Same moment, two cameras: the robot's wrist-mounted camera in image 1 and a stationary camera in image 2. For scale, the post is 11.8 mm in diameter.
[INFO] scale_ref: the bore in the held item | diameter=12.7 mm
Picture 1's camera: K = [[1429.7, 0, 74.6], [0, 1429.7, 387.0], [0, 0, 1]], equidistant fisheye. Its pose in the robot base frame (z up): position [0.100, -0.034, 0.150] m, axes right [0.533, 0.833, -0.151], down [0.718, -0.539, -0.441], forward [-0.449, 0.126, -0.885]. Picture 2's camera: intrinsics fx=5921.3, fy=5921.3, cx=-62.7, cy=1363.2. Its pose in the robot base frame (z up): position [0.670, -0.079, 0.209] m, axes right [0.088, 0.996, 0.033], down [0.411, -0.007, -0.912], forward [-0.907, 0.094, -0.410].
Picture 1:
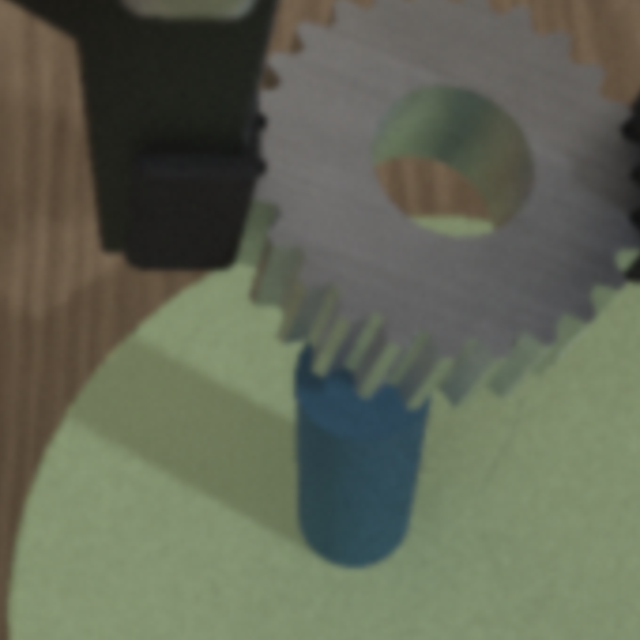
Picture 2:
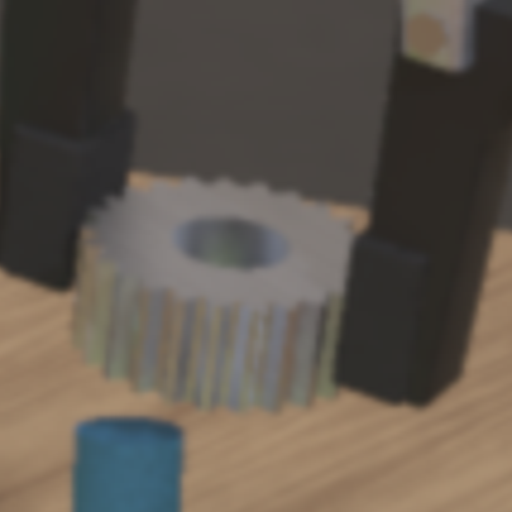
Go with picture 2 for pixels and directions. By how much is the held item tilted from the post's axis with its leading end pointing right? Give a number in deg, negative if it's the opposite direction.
-4
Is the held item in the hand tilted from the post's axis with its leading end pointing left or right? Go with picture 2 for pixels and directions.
left
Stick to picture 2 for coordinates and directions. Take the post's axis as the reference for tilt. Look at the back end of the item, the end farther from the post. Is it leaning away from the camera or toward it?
Toward it
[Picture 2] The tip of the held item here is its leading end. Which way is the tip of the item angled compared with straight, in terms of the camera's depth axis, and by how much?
Away from the camera, 11°
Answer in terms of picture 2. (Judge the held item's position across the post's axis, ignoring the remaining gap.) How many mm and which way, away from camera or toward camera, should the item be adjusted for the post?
6.5 mm toward the camera.
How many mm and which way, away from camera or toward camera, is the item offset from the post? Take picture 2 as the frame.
6.5 mm away from the camera.
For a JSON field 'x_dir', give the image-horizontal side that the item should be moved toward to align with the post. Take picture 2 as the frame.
left
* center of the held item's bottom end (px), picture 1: [419, 225]
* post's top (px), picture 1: [363, 376]
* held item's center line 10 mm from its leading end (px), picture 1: [447, 170]
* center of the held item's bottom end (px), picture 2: [216, 346]
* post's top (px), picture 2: [129, 430]
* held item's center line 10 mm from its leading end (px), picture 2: [228, 260]
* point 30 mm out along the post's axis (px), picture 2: [143, 149]
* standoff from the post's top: 7.9 mm
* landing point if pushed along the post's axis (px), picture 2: [213, 417]
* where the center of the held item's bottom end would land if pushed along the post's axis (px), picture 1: [414, 273]
